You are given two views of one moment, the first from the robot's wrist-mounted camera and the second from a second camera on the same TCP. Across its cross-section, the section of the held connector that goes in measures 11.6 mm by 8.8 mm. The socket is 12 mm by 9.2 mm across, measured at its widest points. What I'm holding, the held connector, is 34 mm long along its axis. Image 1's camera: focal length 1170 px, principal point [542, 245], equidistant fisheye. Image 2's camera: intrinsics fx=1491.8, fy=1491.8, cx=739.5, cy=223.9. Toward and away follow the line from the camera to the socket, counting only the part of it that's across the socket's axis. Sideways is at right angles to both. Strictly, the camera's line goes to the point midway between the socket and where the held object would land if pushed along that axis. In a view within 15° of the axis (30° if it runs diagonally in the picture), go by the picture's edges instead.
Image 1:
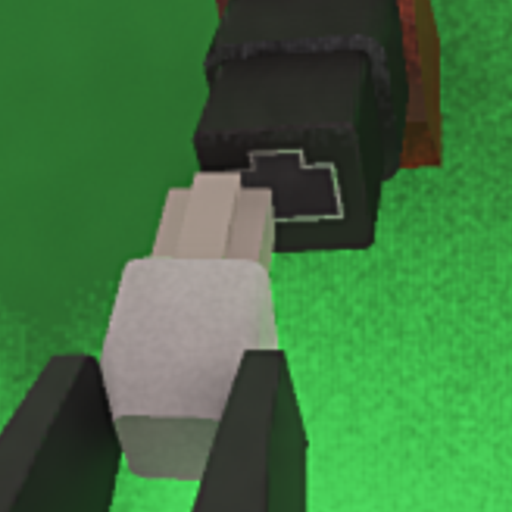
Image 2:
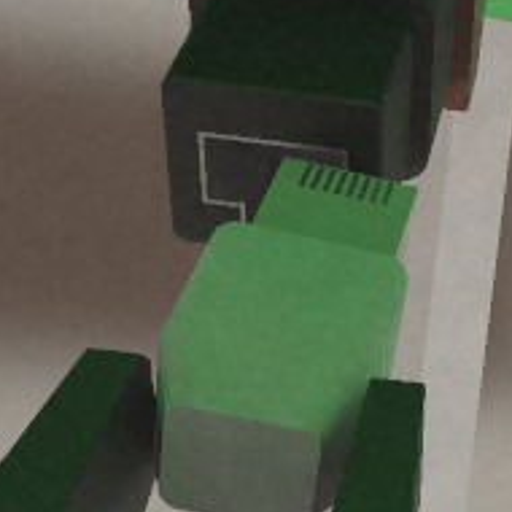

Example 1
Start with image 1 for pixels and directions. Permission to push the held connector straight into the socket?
No. Tilt the held connector's tail end 2.7° to the left and 2.5° toward the viewer, pivoting on its tip. Twist it 6.2° anticlockwise, as seen from its tail end. Shift the held connector 6 mm to the right and 3 mm toward the viewer. Then guide it straight in.
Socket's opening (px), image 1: [284, 193]
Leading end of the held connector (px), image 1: [223, 209]
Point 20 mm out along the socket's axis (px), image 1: [256, 314]
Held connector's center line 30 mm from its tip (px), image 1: [181, 417]
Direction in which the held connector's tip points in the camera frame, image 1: [-0.05, -0.69, 0.73]
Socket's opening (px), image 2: [274, 176]
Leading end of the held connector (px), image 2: [347, 201]
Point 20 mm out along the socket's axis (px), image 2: [214, 327]
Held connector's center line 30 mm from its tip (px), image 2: [254, 432]
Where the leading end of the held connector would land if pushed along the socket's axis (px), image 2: [352, 186]
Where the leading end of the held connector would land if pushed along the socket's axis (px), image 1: [226, 197]
